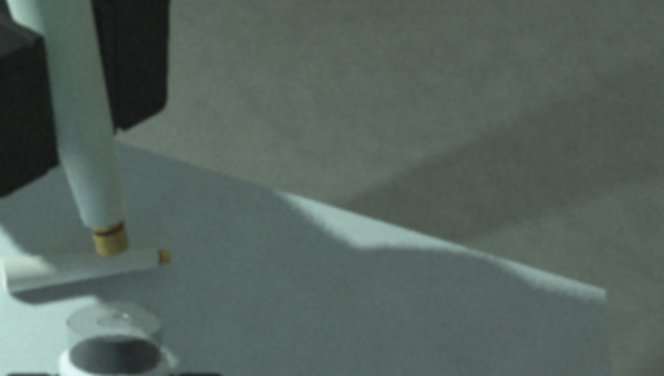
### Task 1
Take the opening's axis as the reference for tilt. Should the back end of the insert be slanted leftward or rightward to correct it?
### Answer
It should be slanted rightward.
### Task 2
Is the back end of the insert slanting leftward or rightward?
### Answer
It slants leftward.
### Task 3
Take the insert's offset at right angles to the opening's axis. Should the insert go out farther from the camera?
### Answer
Yes
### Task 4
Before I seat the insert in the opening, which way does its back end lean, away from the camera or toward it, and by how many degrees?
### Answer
Toward the camera, by 10 degrees.
